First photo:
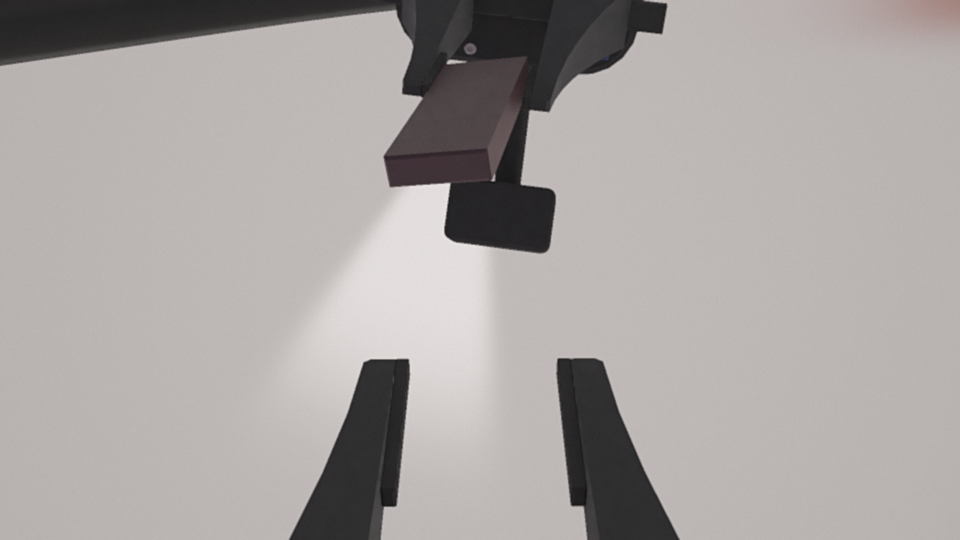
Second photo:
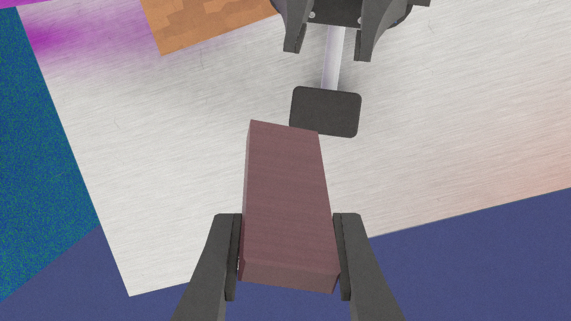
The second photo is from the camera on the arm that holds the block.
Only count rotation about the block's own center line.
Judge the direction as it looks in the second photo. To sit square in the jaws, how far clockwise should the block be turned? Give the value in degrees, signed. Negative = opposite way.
-13
